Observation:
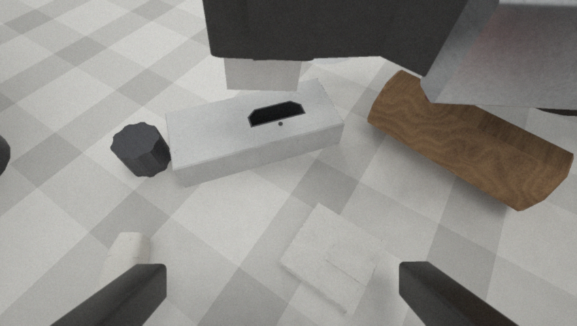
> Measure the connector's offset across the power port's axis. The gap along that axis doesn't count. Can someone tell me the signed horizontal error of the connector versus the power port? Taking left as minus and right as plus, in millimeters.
-4.3 mm

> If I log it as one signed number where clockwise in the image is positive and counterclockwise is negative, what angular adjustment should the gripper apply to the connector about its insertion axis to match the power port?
-14.7°

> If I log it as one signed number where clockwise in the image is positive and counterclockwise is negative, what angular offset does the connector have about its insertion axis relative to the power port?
14.7°

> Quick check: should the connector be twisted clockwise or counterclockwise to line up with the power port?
counterclockwise

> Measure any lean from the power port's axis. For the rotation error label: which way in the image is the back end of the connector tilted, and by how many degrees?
Right, 5.6°

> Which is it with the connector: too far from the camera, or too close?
Too close to the camera, 8.8 mm.

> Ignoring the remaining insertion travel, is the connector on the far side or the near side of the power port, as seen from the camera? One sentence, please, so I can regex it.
It is on the near side.

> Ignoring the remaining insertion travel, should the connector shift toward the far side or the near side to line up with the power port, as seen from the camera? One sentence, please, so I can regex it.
It should shift toward the far side.
